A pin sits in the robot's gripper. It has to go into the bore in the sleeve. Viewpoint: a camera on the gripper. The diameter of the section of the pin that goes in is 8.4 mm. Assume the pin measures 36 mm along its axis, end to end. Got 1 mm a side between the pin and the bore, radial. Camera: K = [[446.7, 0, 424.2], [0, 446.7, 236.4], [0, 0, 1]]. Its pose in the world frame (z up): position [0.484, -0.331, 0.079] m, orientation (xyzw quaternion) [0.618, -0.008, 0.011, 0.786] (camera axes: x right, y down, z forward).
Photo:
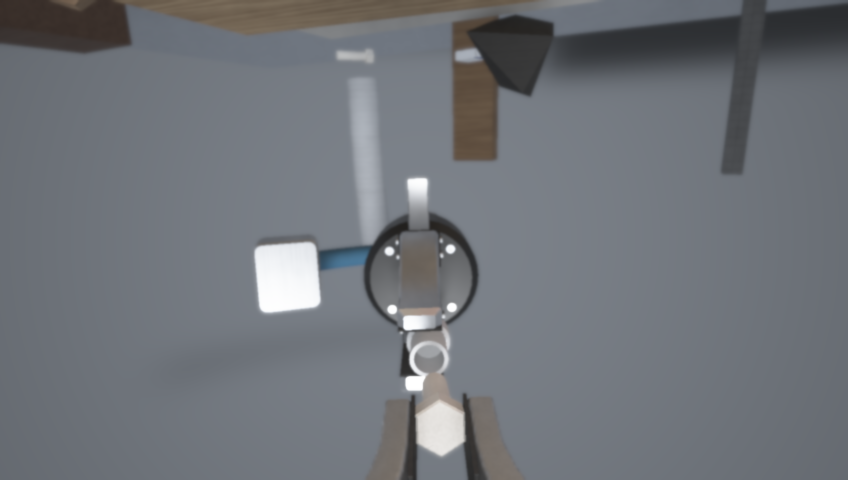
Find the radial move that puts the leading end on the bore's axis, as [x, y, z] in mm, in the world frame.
[-1.5, -0.4, -6.3]
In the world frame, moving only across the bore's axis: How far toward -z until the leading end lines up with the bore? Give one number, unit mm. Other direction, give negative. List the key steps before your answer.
Move to the right ≈ -1.4 mm, along [1.00, 0.00, -0.02]
Move away from the viewer ≈ -6.3 mm, along [0.02, 0.06, 1.00]
z: -1.4 × -0.02 + -6.3 × 1.0 = -6.3 mm
=> +6.3
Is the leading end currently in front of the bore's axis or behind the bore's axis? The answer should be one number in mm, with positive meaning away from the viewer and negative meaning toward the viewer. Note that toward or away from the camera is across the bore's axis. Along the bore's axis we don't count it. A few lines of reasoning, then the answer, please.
Leading end at (434, 385), bore at (429, 359)
Gap along the axis ≈ 6.2 mm
Pushed straight in, it lands at (433, 376)
Its miss has a component of 17.2 px away from the viewer
Scale that way ≈ 2.72 px/mm
Offset = 17.2 / 2.72 = 6.3 mm
=> +6.3
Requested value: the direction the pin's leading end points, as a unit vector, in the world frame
[-0.02, -0.96, 0.26]
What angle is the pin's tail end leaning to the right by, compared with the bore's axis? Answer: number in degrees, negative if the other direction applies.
+1
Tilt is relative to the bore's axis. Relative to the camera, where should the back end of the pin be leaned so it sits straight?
Away from the camera
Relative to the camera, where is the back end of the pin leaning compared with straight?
Toward the camera
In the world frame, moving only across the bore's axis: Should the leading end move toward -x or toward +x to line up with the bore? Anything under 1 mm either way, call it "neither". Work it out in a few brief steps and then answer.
Move to the right ≈ -1.4 mm, along [1.00, 0.00, -0.02]
Move away from the viewer ≈ -6.3 mm, along [0.02, 0.06, 1.00]
x: -1.4 × 1.0 + -6.3 × 0.02 = -1.5 mm
=> -x
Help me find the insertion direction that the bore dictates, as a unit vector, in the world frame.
[0.00, -1.00, 0.06]
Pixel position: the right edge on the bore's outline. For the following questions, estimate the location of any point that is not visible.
(444, 358)
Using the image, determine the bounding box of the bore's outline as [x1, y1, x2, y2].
[413, 344, 444, 373]
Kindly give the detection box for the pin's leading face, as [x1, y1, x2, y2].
[421, 372, 447, 398]
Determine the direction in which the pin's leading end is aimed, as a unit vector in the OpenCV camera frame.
[-0.02, 0.03, 1.00]
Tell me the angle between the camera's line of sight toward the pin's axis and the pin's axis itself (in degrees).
17
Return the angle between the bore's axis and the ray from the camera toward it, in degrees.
25
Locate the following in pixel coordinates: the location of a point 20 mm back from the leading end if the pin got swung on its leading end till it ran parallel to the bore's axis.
(436, 420)
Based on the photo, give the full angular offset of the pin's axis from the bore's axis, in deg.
12
